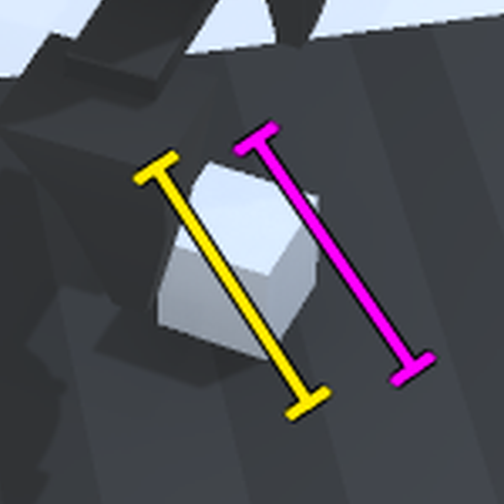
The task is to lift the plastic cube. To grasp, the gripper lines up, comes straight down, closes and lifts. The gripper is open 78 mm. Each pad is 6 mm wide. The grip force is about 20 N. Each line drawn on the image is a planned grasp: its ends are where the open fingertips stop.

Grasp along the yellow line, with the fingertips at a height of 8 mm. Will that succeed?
Yes.
